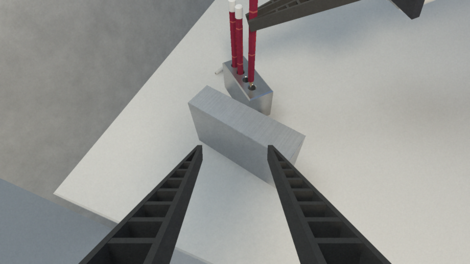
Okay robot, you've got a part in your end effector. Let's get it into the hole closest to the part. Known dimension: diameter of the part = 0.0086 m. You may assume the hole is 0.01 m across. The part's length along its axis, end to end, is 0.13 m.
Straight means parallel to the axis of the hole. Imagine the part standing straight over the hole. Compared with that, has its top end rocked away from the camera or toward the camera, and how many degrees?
Toward the camera, 5 degrees.
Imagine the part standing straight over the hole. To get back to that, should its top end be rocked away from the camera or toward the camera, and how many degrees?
Away from the camera, 5 degrees.
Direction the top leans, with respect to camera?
Toward the camera.
